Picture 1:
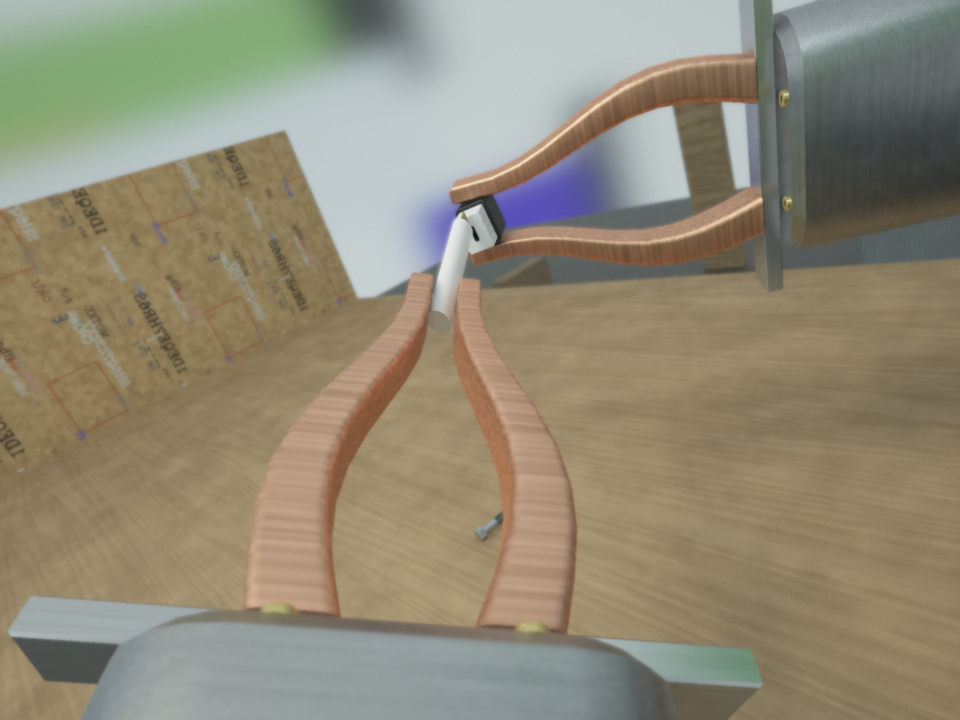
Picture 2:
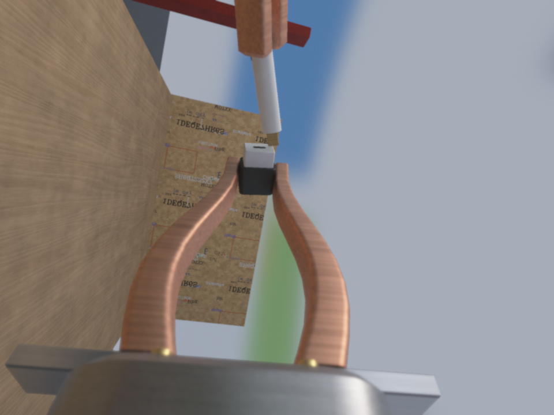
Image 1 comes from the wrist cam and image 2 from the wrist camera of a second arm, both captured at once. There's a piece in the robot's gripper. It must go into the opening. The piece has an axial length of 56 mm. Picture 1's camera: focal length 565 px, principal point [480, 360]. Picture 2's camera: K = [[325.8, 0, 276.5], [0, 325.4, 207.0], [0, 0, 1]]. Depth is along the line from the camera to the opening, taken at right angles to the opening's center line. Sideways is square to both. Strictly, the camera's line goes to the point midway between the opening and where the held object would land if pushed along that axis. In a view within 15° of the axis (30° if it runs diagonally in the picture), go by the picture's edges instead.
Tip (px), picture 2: [273, 145]
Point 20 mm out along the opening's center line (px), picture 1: [464, 254]
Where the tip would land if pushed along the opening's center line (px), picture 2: [273, 148]
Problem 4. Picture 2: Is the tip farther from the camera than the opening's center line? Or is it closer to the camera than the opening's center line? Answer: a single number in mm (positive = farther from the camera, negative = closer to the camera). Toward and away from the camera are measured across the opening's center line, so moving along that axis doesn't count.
+1.1
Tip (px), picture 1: [465, 218]
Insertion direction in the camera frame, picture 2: [-0.12, 0.82, 0.56]
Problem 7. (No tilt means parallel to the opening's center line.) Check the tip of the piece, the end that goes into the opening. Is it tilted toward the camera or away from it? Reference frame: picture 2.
Toward the camera
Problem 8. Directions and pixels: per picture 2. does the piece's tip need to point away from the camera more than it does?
yes
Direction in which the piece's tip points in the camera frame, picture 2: [0.12, 0.84, 0.53]
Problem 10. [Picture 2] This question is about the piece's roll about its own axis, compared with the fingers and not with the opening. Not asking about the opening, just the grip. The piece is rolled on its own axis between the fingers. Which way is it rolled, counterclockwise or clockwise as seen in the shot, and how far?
Counterclockwise, 26.3°
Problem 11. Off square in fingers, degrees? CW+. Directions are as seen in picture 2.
-26.3°
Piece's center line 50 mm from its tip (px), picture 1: [442, 308]
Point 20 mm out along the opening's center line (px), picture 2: [263, 107]
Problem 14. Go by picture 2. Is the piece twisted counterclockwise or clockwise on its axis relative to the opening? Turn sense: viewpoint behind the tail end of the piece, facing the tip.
Clockwise
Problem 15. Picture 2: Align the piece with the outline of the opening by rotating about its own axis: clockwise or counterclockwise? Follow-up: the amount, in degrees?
Counterclockwise, 9.1°
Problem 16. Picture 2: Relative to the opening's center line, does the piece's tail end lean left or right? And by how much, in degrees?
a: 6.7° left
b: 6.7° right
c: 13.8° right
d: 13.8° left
d
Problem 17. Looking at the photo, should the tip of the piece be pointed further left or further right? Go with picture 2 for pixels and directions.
It should be pointed further left.
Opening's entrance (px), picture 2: [259, 147]
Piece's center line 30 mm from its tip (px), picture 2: [265, 82]
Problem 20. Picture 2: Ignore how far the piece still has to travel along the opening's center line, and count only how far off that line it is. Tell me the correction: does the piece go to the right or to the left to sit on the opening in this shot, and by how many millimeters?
To the left, 6.9 millimeters
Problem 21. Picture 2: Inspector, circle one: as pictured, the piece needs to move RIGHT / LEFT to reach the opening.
Left
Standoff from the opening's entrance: 1.4 mm
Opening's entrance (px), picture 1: [474, 233]
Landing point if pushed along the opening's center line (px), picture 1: [466, 216]
